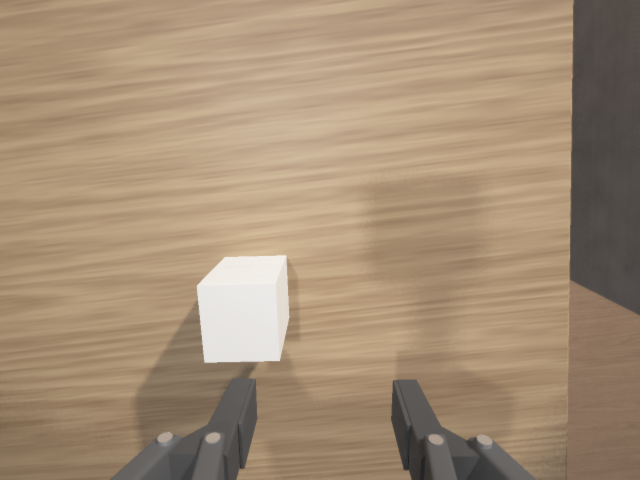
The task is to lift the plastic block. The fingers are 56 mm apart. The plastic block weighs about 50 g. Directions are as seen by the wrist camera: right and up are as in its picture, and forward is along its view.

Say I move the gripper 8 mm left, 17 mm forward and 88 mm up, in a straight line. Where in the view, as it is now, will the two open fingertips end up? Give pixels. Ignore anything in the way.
(246, 192) and (368, 192)

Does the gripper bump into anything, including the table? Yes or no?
Yes

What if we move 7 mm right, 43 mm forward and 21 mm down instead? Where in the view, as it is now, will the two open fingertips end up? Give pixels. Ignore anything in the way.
(283, 405) and (389, 405)

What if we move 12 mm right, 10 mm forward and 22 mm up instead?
(288, 340) and (415, 341)

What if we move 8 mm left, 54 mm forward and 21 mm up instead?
(257, 320) and (358, 321)

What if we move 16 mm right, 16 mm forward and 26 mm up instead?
(297, 326) and (420, 327)

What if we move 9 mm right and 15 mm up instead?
(277, 361) and (412, 362)

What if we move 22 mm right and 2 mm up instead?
(310, 394) and (445, 395)

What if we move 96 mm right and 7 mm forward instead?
(481, 392) and (611, 393)
